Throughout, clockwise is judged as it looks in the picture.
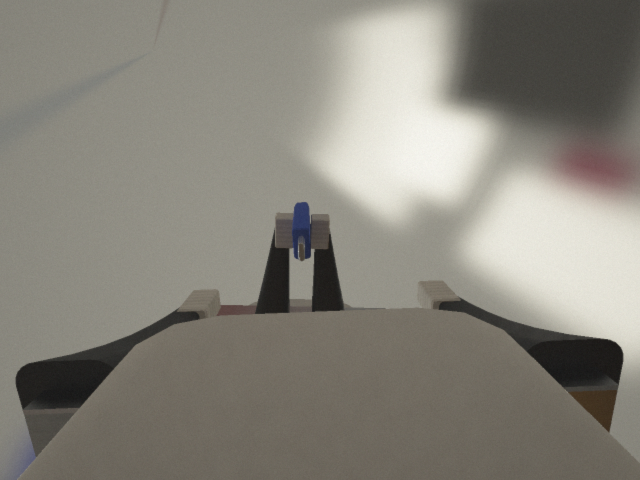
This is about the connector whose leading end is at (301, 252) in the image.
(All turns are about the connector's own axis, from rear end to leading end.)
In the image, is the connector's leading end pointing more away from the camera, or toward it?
Toward
